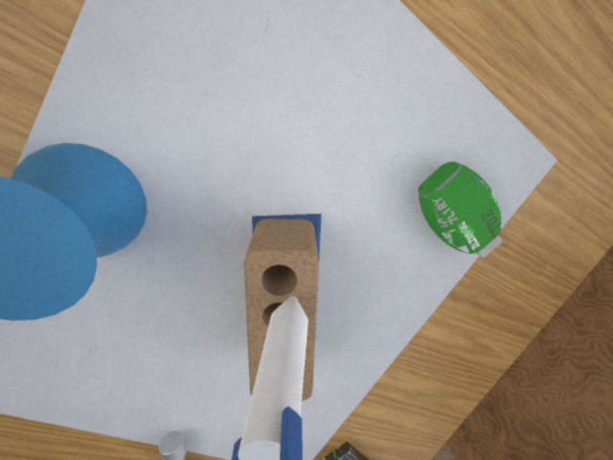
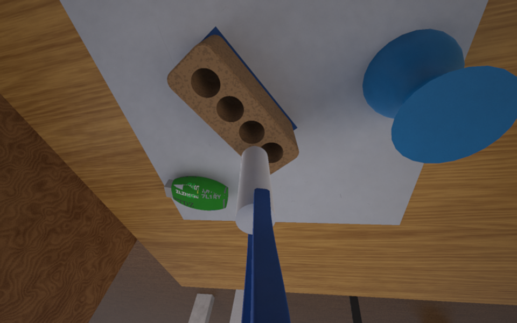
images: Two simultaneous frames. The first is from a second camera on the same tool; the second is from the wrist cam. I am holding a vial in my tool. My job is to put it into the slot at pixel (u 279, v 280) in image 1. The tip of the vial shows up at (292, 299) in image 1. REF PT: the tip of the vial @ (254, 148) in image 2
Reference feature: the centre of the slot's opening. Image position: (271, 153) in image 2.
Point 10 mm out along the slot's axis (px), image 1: (278, 290)
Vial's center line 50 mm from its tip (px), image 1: (280, 373)
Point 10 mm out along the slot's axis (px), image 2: (271, 159)
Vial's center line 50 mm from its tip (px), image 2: (254, 182)
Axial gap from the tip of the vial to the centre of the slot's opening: 0.4 mm
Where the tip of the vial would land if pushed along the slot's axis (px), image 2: (254, 148)
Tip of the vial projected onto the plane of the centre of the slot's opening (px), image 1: (292, 299)

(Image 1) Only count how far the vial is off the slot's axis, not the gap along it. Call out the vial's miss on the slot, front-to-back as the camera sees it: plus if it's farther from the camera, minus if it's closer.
+11.8 mm

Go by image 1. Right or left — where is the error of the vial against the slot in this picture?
Right

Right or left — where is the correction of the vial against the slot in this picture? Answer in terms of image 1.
Left

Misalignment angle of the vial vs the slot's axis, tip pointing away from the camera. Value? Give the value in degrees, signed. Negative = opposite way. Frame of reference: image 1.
-4.4

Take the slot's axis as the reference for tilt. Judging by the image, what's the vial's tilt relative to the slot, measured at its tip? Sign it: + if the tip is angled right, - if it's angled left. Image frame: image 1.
4.8°

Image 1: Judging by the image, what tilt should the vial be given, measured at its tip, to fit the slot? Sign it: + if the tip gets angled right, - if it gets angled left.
-4.8°

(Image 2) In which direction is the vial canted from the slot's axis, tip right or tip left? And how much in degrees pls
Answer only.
Left, 1.4°

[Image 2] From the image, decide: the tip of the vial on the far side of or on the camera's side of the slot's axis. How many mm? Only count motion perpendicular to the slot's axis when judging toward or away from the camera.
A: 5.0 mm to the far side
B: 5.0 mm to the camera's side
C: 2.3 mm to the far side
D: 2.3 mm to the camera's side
B

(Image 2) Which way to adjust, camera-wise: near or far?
Far.

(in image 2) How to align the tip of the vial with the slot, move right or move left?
Right

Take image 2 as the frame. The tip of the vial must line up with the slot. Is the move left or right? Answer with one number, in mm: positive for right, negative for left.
13.3
